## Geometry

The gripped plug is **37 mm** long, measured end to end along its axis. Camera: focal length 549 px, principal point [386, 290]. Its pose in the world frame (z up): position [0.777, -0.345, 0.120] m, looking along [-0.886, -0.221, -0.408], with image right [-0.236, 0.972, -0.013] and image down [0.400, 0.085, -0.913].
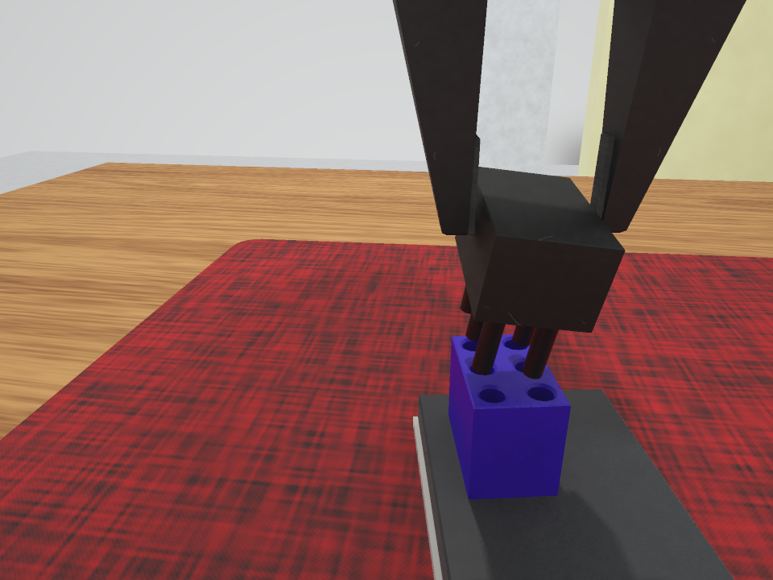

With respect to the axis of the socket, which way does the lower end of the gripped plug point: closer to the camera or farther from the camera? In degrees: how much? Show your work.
If it were straight, the gripped plug would be seen about 61° from end-on
It's seen about 55° from end-on
Its top leans 61 - 55 = 6° closer to the camera, so its lower end points farther from the camera
So: farther, 6°
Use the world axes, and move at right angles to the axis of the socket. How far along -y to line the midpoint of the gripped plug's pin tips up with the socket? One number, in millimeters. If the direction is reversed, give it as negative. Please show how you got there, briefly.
Move right ≈ 2.3 mm, along [-0.01, 1.00, 0.00]
Move farther from the camera ≈ 3.3 mm, along [-1.00, -0.01, 0.00]
y: 2.3 × 1.0 + 3.3 × -0.01 = 2.3 mm
So: -2.3
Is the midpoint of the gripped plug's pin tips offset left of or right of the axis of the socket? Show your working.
Lower end at [498, 338], socket at [504, 366]
Gap along the axis ≈ 10.0 mm
Pushed straight in, it lands at [495, 372]
Its miss has a component of 8.9 px left
Scale that way ≈ 3.91 px/mm
Offset = 8.9 / 3.91 = 2.3 mm
So: left
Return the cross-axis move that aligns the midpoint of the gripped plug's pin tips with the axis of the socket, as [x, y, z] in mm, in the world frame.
[-3.4, 2.3, 0.0]
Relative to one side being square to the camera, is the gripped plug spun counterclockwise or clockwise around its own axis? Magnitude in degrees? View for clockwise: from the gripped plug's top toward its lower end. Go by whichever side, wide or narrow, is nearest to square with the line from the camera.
counterclockwise, 19°
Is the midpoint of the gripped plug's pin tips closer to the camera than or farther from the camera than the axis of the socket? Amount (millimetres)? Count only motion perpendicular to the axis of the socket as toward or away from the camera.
closer, 3.3 mm
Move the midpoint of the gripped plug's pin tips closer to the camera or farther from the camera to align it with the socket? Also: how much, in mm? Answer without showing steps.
farther, 3.3 mm
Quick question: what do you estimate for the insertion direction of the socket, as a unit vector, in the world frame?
[0.00, 0.00, -1.00]
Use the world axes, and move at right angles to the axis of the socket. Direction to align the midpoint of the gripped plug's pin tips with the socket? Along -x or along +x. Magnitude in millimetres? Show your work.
Move right ≈ 2.3 mm, along [-0.01, 1.00, 0.00]
Move farther from the camera ≈ 3.3 mm, along [-1.00, -0.01, 0.00]
x: 2.3 × -0.01 + 3.3 × -1.0 = -3.3 mm
So: -x, 3.3 mm
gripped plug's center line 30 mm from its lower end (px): [529, 232]
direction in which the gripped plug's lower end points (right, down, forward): [-0.12, 0.84, 0.53]
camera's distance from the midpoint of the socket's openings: 15.0 cm
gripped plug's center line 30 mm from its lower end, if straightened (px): [507, 223]
